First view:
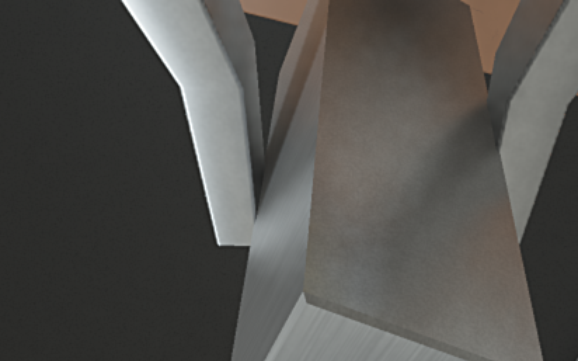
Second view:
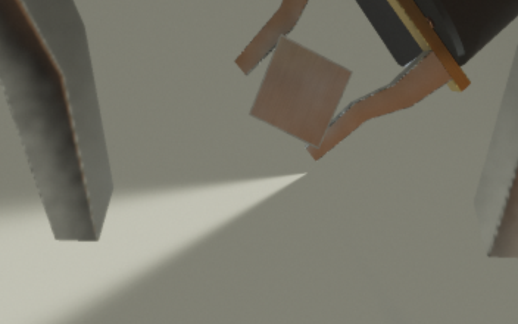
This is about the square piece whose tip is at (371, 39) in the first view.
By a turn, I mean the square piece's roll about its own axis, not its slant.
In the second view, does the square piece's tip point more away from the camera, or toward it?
Toward

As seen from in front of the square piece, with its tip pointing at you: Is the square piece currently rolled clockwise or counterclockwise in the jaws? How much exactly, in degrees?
24 degrees counterclockwise

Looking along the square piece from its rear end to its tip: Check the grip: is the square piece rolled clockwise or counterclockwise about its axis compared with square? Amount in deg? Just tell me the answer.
24 degrees clockwise

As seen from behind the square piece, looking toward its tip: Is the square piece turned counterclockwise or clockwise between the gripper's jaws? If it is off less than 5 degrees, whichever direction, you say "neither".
Clockwise

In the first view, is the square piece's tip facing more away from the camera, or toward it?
Away
